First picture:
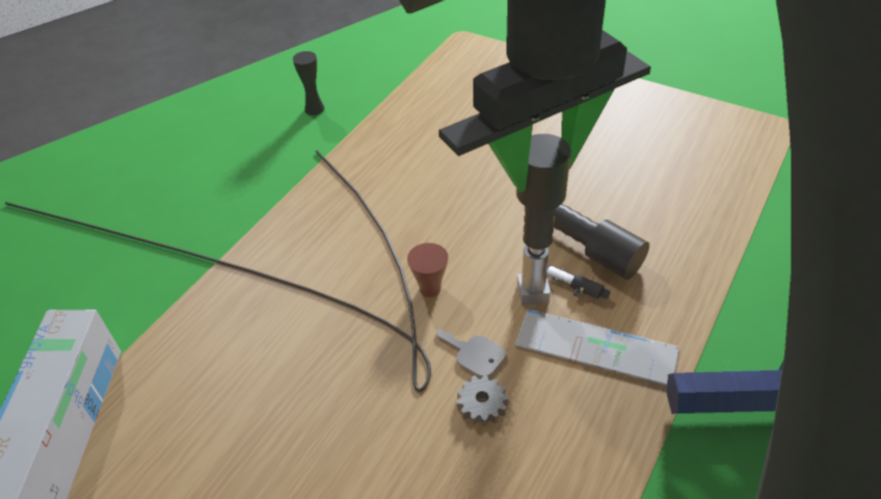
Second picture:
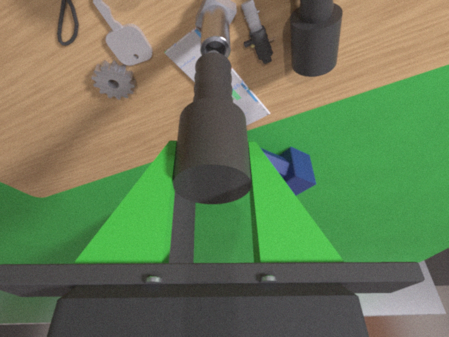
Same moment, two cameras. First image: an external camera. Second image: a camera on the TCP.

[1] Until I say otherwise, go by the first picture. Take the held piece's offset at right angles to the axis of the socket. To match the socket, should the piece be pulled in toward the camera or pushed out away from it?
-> Pushed out

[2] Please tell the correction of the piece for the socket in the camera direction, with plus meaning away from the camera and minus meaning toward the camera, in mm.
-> +2.3 mm
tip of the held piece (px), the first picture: (536, 251)
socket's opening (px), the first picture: (536, 250)
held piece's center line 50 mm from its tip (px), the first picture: (540, 197)
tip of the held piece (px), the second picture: (213, 55)
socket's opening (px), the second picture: (215, 50)
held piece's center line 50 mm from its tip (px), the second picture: (212, 118)
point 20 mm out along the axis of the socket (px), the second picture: (215, 73)
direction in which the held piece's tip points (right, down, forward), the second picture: [-0.02, -0.83, 0.56]
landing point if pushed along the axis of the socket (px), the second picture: (213, 54)
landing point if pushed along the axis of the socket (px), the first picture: (536, 252)
